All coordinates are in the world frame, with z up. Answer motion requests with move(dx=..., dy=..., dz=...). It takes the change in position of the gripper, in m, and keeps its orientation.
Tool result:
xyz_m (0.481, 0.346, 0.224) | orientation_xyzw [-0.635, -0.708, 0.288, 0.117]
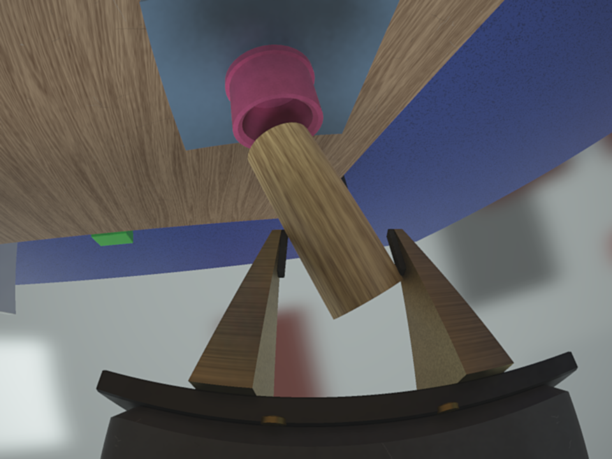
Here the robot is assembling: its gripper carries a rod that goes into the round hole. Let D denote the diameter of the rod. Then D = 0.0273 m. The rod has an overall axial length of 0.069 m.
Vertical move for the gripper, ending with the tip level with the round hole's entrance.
move(dx=0.000, dy=0.000, dz=-0.012)
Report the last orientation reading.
[-0.635, -0.708, 0.288, 0.117]
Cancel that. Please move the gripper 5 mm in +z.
move(dx=0.000, dy=0.000, dz=0.005)
